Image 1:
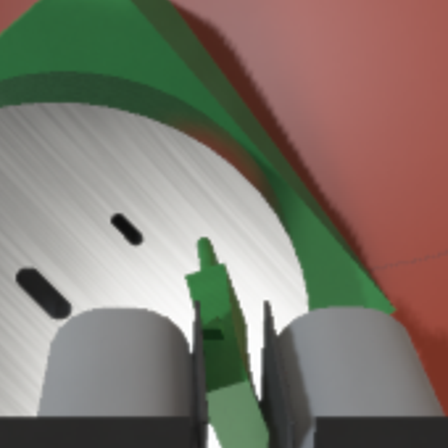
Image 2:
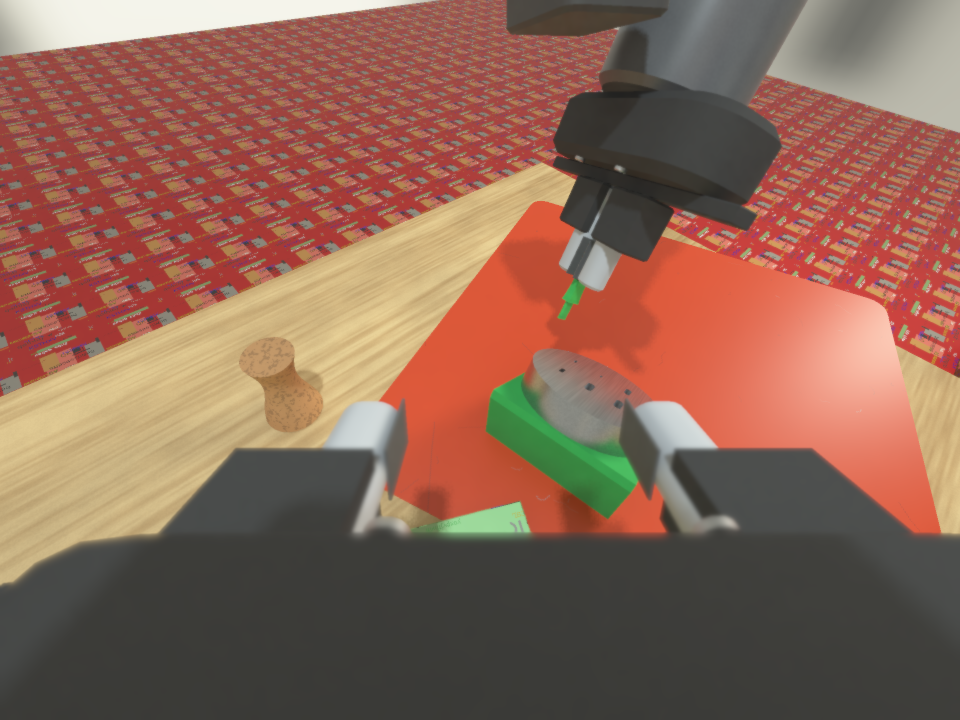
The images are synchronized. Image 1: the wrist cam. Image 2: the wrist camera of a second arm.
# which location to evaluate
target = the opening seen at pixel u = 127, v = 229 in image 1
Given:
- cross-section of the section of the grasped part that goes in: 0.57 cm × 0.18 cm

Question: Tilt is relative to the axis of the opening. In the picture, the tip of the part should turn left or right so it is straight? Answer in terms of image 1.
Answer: right
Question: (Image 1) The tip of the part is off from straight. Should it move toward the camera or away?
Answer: away
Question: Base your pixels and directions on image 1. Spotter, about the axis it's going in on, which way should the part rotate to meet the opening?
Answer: Counterclockwise
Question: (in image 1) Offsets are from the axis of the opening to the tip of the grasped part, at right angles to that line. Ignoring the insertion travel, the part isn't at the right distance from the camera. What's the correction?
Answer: Move it farther from the camera.
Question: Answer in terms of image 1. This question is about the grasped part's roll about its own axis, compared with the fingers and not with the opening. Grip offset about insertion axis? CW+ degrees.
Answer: -19.3°
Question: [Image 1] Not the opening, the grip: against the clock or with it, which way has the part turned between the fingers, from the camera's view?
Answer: against
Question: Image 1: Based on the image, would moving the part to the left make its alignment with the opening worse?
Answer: No
